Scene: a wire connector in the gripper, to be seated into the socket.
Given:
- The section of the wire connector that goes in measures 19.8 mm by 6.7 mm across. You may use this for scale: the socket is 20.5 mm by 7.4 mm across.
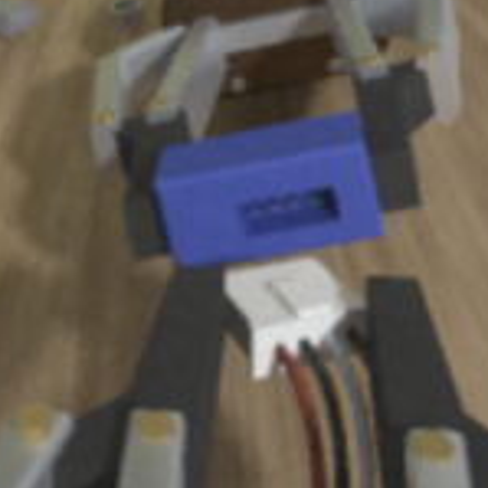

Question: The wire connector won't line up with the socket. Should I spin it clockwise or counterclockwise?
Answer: Spin it 15° counterclockwise.
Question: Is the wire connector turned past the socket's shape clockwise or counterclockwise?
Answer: clockwise
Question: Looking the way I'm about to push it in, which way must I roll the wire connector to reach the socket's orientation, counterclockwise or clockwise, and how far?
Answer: Counterclockwise, 15°.
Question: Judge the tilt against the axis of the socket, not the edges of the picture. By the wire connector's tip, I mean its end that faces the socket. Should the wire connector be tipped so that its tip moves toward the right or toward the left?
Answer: Its tip should move toward the right.
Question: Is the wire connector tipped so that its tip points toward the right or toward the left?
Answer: Its tip points toward the left.
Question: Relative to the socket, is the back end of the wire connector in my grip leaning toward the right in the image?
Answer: Yes
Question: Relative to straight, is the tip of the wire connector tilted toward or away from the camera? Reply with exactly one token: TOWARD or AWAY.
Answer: AWAY
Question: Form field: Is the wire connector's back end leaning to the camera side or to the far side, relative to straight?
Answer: The back end leans 8° to the camera side.
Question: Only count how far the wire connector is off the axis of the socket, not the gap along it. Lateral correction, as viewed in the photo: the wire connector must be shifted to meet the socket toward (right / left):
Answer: Right
